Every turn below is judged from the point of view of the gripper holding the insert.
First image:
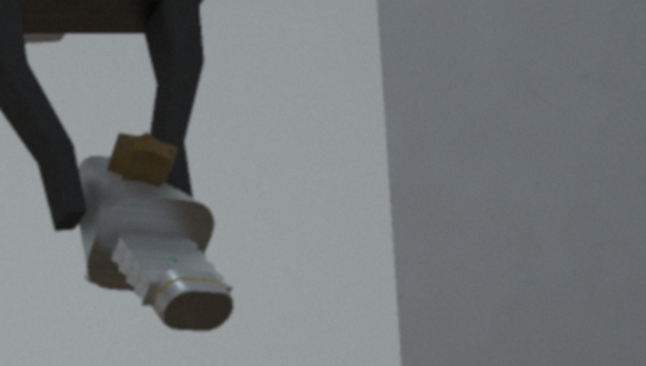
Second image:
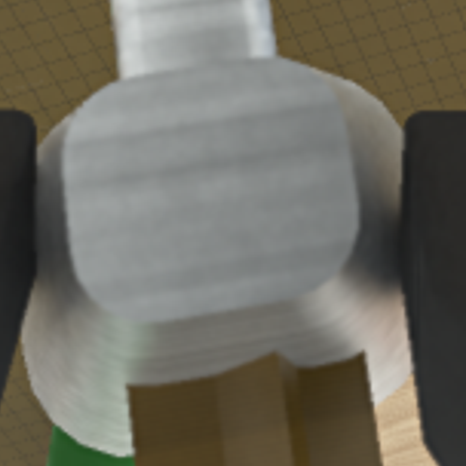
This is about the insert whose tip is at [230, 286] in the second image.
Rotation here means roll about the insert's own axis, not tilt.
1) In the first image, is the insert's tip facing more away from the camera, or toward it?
Toward
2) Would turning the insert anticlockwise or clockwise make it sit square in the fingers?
Clockwise
